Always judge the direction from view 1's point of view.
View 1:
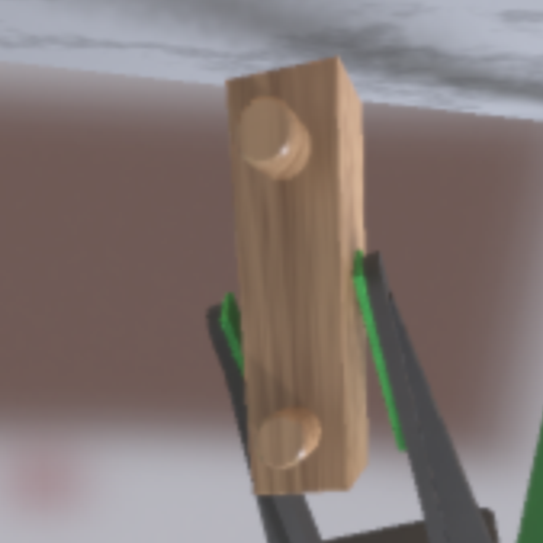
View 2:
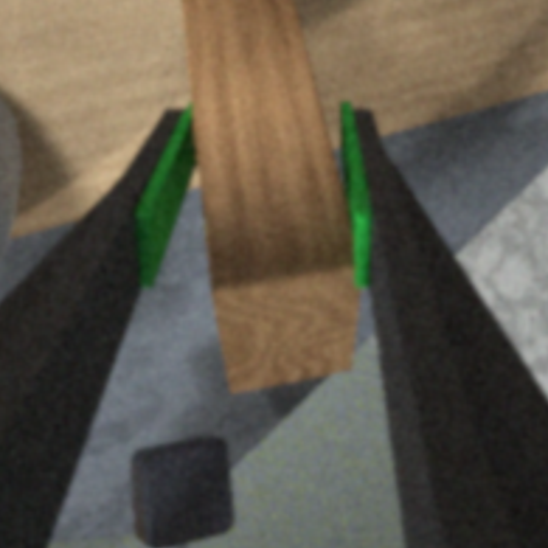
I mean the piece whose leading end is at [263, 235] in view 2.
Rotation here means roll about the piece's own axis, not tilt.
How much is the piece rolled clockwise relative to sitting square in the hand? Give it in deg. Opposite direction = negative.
+11
